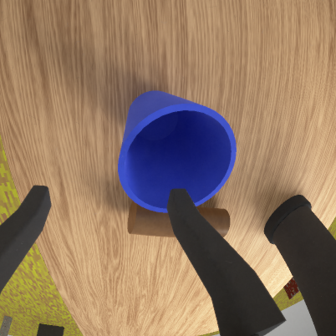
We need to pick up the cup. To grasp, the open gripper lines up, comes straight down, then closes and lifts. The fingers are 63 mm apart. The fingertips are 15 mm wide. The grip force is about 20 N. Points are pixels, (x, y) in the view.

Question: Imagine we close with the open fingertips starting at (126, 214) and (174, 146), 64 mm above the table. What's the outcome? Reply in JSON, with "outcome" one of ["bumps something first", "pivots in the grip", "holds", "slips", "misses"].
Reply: {"outcome": "holds"}
